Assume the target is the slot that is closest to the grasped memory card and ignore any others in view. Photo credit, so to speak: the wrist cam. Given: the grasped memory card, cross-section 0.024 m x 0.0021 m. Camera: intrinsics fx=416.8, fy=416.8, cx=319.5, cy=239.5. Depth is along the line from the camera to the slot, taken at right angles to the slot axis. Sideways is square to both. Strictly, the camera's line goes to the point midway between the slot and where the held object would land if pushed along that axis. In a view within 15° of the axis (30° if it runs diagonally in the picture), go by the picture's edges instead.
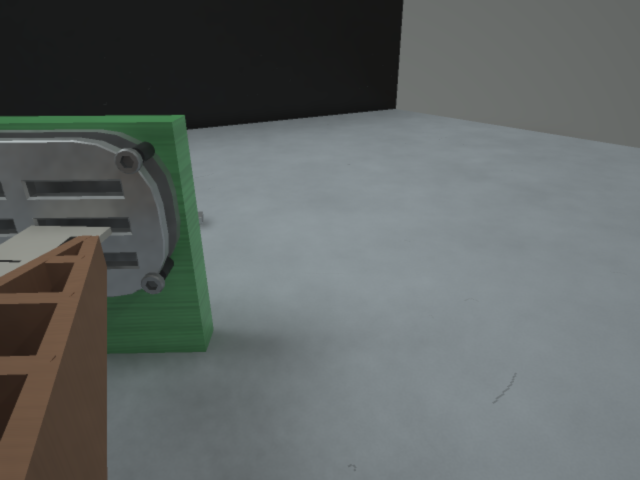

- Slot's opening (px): (83,226)
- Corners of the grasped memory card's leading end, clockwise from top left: (31,225), (110,226), (112,233), (33,231)
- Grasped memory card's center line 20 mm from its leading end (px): (23,264)
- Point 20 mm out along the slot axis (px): (43,257)
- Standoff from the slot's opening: 1.3 mm
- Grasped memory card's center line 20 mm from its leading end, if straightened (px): (29,261)
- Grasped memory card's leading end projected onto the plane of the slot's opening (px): (74,227)
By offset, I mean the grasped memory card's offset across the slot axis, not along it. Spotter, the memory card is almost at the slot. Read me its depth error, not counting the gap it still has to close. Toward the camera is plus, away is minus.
-2.3 mm
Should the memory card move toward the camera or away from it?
toward
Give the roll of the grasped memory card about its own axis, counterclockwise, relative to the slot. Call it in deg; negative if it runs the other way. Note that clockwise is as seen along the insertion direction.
+1
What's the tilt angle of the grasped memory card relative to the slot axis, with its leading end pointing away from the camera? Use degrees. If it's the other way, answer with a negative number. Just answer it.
-6
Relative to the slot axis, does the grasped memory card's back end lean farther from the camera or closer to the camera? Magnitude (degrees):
Farther, 6°
